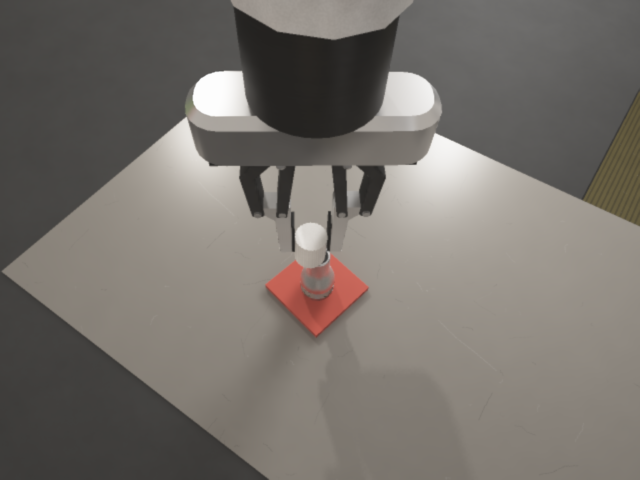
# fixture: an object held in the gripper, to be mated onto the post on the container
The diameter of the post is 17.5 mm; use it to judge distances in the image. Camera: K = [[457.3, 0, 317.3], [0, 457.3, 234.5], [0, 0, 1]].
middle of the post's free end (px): [318, 255]
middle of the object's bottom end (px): [309, 254]
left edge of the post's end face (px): [307, 255]
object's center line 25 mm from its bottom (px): [311, 237]
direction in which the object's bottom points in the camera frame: [-0.06, 0.52, 0.85]
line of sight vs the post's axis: 30°
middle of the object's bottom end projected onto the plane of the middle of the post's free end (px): [309, 256]
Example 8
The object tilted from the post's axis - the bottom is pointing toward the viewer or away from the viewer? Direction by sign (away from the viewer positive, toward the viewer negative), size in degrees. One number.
2
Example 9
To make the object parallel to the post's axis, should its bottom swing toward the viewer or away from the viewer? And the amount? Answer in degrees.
toward, 2°
